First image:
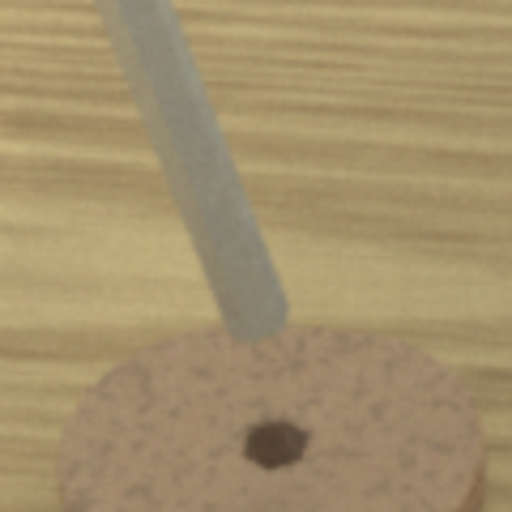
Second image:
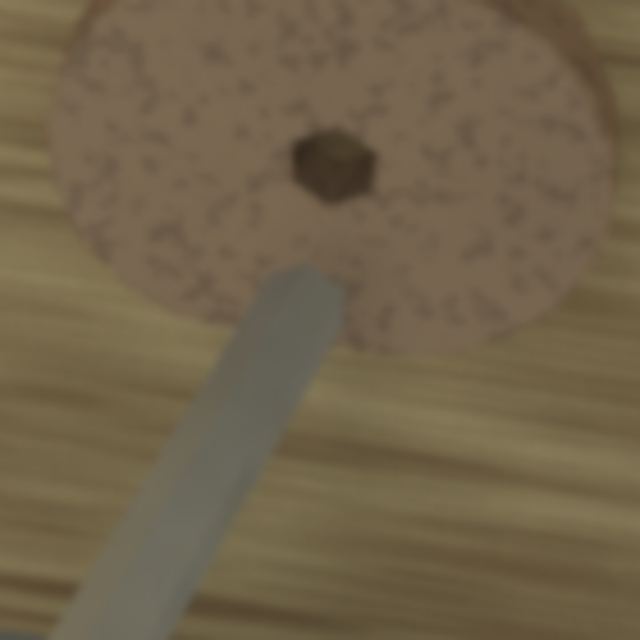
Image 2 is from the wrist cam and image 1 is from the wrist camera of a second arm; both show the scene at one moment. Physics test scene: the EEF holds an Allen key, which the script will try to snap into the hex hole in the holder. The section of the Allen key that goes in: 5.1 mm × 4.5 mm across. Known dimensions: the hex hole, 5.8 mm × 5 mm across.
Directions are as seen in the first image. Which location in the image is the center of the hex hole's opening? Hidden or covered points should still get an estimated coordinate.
[275, 441]
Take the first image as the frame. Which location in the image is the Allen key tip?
[260, 324]
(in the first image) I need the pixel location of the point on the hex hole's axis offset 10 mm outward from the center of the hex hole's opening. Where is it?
[264, 353]
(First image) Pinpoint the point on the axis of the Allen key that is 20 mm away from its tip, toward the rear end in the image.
[184, 131]
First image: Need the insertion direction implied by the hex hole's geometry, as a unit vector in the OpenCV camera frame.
[0.00, 0.81, 0.59]
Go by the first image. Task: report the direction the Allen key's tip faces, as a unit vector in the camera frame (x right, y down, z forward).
[0.19, 0.81, 0.56]
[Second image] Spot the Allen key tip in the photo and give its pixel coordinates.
[307, 297]
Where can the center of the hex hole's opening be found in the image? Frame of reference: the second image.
[332, 170]
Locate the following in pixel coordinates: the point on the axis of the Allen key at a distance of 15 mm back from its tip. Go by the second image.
[220, 447]
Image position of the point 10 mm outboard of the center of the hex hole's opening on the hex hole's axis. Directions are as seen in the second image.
[313, 264]
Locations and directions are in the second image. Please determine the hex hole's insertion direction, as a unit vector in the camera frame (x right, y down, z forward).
[0.19, -0.48, 0.86]
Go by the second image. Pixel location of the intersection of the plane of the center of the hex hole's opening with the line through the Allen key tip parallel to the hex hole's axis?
[333, 171]
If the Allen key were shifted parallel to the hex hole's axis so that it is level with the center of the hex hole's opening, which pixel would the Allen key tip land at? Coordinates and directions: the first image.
[276, 441]
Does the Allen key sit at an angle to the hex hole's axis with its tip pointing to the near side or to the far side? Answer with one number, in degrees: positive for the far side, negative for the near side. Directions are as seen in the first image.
-3.6
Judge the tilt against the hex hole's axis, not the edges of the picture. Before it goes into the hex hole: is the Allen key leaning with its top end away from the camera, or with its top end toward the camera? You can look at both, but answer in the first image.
away
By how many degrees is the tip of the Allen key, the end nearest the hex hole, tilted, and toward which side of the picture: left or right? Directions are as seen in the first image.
10.8° to the right
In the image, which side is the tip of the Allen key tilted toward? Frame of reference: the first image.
Right
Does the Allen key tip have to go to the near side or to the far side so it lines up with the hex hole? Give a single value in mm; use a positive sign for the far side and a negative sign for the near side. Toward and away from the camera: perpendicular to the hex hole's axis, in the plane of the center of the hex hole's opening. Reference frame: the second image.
0.0
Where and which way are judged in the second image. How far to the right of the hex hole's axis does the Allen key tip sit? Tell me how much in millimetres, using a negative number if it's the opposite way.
0.0
